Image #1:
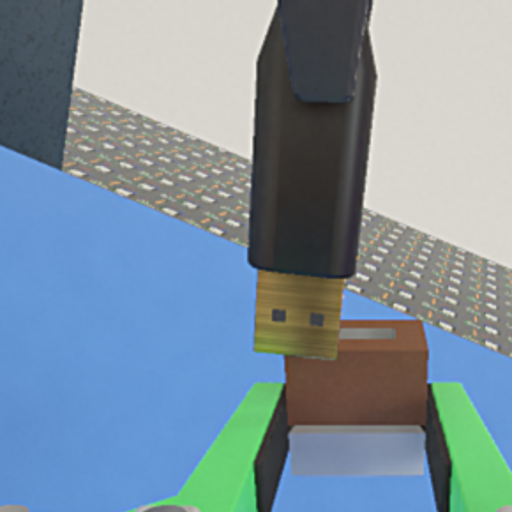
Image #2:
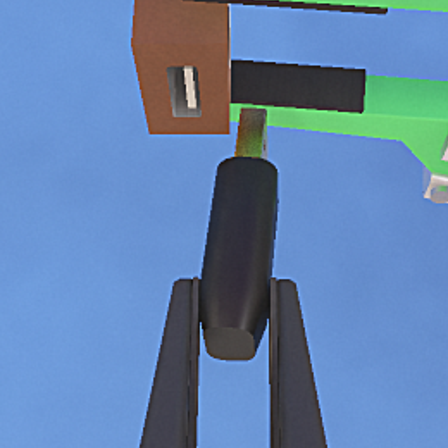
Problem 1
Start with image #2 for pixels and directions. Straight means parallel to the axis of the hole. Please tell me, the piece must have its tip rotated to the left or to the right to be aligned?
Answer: To the left.
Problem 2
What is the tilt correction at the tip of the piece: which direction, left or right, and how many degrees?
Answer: Left, 6°
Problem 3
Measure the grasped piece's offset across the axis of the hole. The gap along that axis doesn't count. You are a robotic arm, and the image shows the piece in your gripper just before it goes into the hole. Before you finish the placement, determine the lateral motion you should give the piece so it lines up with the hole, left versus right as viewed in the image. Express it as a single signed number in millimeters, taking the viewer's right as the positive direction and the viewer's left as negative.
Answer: -12.3 mm
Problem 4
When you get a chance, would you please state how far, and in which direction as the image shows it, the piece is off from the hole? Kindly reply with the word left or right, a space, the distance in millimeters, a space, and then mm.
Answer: right 12.3 mm
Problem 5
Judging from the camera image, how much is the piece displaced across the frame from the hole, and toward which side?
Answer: 12.3 mm toward the right
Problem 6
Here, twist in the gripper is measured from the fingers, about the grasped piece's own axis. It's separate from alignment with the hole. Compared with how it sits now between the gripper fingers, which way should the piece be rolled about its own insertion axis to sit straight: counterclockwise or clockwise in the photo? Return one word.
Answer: clockwise
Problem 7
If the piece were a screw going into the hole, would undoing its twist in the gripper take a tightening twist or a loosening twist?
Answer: It would take a tightening twist of 4 degrees.
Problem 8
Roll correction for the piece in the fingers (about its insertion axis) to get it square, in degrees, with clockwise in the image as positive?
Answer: 4°
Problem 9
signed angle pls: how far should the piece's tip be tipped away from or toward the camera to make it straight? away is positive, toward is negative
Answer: -7°
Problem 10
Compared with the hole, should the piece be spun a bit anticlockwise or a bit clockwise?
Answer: clockwise
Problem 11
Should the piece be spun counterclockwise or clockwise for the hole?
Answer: Clockwise
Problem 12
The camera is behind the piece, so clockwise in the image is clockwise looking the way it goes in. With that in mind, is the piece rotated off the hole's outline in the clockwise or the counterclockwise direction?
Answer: It's rotated off in the counterclockwise direction.
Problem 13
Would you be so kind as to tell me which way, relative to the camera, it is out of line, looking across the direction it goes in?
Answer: Away from the camera
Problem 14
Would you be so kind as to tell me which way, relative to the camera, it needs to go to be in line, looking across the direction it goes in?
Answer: Toward the camera
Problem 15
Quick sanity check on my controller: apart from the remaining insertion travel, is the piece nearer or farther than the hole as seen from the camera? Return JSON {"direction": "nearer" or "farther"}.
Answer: {"direction": "farther"}
